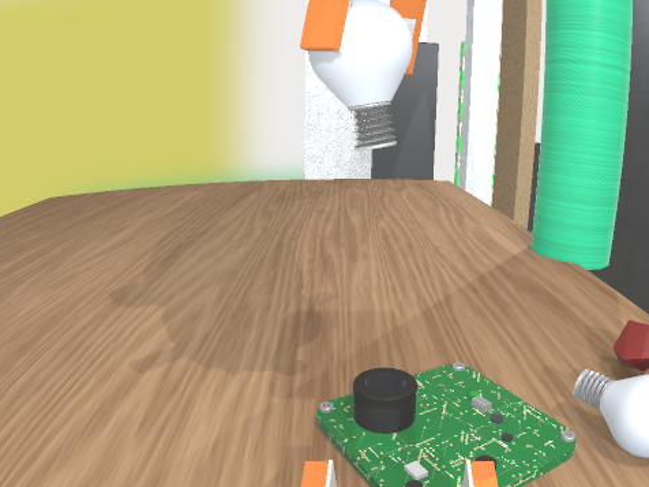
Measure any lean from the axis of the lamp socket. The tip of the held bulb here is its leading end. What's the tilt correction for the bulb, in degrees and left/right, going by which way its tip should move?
10° left

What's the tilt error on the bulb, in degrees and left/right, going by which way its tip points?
10° right

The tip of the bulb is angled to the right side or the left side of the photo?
It is angled to the right side.

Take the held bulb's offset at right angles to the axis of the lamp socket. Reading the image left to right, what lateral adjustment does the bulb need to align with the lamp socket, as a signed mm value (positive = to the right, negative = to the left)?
+4.8 mm

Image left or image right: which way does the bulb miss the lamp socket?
Image left
